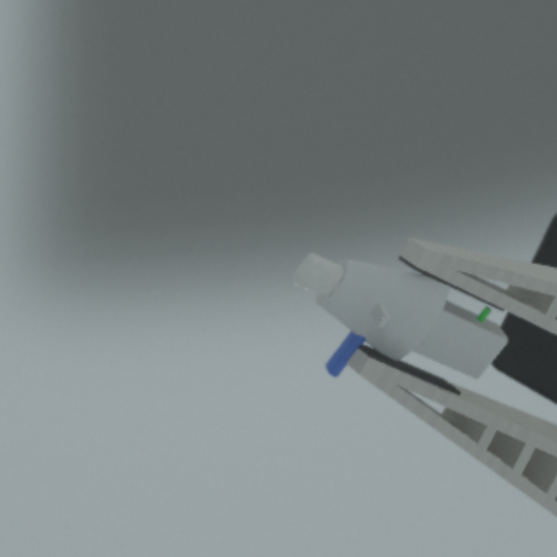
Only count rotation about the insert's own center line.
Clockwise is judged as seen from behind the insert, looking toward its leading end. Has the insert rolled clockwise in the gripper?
No

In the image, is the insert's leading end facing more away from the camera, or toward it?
Toward

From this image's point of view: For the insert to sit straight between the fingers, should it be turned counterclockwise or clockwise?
Counterclockwise

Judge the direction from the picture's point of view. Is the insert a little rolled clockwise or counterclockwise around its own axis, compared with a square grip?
Clockwise
